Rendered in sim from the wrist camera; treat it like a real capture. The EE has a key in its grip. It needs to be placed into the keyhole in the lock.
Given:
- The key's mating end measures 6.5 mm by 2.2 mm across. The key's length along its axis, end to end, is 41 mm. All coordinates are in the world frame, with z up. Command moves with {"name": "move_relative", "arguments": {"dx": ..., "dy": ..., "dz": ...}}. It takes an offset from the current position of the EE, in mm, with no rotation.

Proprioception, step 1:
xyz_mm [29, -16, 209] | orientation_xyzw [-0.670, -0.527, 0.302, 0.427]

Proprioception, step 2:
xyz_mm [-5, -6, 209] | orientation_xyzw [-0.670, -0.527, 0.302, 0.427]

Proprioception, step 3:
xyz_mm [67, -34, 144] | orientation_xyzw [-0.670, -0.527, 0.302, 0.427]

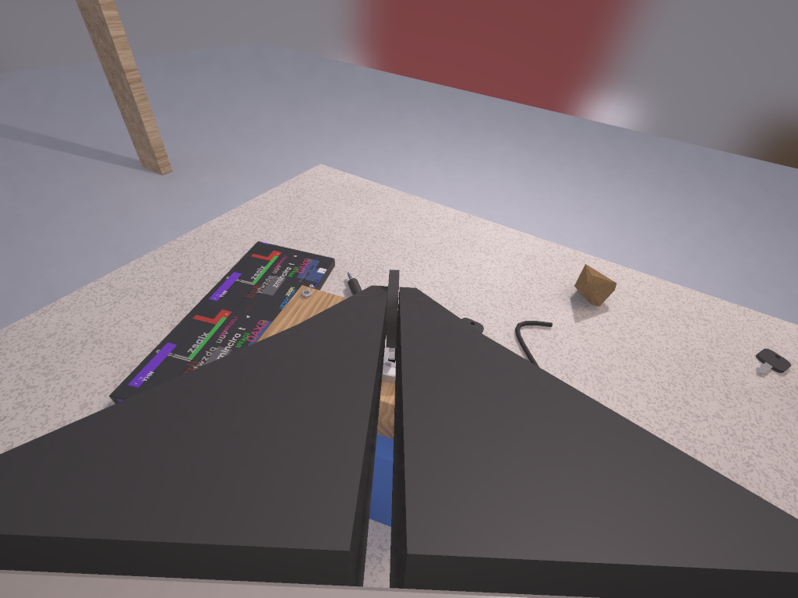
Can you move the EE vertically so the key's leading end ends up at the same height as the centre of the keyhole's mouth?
{"name": "move_relative", "arguments": {"dx": 0, "dy": 0, "dz": -2}}
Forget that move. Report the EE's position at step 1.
[29, -16, 209]
